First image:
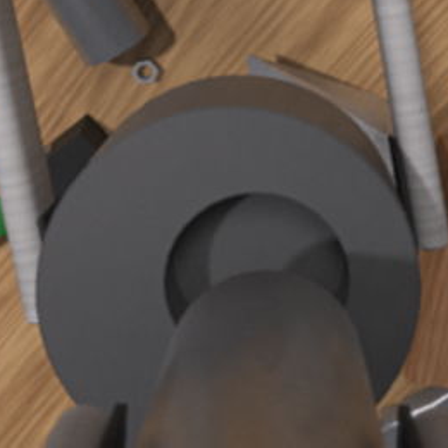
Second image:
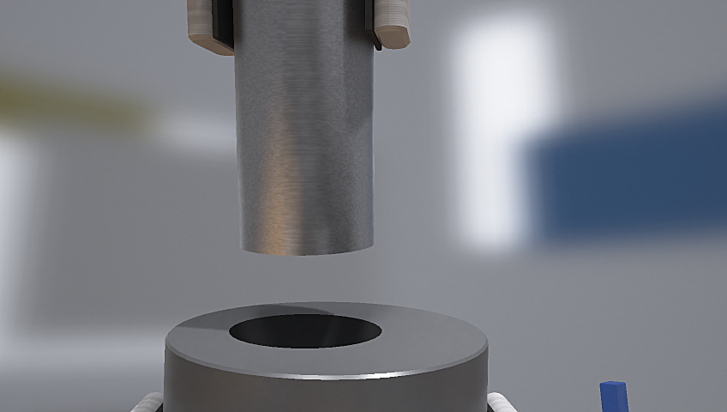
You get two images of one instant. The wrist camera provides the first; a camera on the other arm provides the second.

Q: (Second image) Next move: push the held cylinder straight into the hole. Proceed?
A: No. Tilt the held cylinder's rear end 2° right and 6° away from the camera, pivoting on its tip. Move the held cylinder 6.9 mm towards the camera. Then guide it straight in.
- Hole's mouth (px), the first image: [257, 282]
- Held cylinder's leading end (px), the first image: [265, 366]
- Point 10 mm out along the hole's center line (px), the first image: [255, 305]
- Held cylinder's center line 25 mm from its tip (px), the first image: [262, 434]
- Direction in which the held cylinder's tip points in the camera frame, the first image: [-0.07, -0.01, 1.00]
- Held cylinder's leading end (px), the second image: [307, 243]
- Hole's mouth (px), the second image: [306, 328]
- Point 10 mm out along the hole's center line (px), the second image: [307, 280]
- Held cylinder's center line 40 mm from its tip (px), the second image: [305, 60]
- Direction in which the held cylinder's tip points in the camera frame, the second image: [0.00, 1.00, 0.09]
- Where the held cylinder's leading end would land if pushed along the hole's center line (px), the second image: [305, 321]
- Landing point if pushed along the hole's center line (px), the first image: [267, 320]

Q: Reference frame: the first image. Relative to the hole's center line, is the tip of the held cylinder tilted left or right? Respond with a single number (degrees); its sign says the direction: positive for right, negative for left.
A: 0
